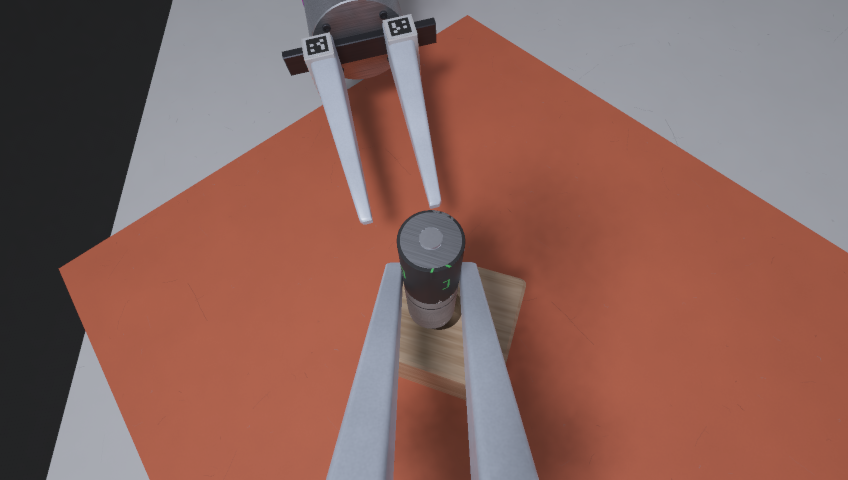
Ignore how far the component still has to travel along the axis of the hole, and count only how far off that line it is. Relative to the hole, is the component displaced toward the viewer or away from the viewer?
Toward the viewer
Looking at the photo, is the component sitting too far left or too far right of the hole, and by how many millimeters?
Too far left, 3.7 mm
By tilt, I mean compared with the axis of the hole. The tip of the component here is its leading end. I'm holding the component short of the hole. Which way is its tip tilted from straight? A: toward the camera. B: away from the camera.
B
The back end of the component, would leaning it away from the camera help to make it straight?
Yes
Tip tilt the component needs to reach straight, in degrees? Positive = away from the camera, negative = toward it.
-4°
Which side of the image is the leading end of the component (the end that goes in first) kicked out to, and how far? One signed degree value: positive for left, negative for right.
3°
